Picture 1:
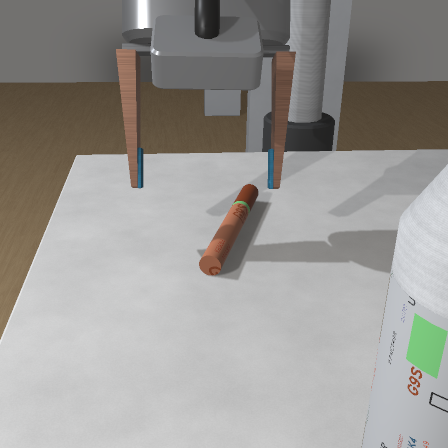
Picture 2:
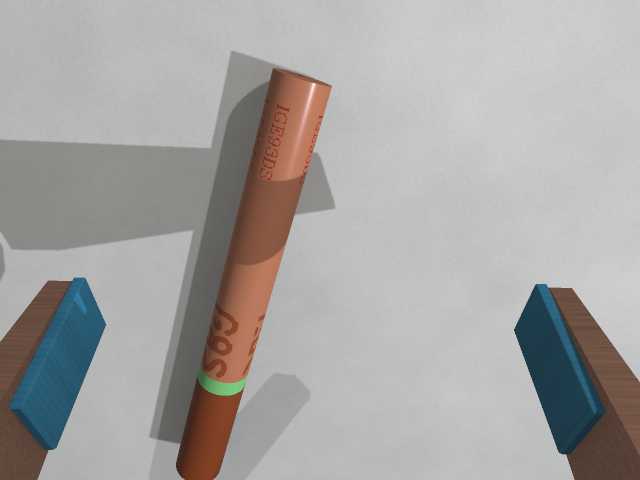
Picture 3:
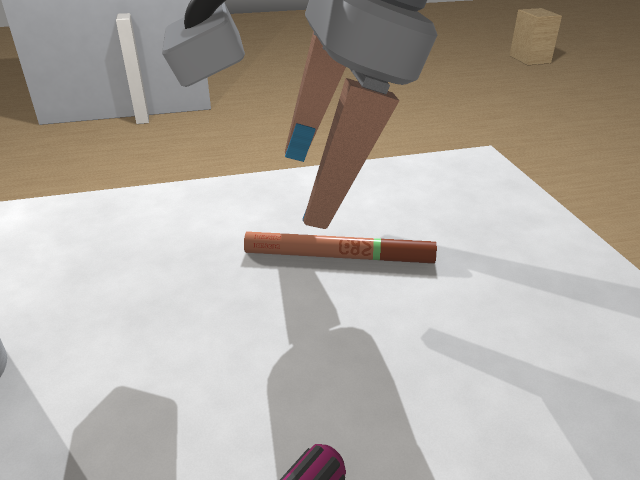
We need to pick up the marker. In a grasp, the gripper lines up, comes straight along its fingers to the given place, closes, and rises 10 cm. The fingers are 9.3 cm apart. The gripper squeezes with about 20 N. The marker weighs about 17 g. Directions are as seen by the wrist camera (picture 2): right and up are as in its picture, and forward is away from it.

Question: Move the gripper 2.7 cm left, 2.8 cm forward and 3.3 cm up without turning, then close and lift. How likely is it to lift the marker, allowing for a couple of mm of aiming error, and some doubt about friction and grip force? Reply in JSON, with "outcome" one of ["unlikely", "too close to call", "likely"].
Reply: {"outcome": "too close to call"}

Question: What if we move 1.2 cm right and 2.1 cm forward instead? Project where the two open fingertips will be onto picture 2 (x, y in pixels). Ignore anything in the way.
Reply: [181, 290] and [535, 295]

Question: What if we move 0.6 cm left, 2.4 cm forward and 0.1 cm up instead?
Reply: [118, 285] and [464, 290]

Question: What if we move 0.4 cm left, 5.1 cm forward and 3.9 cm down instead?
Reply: [158, 402] and [446, 405]

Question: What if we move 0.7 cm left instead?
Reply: [63, 301] and [489, 306]
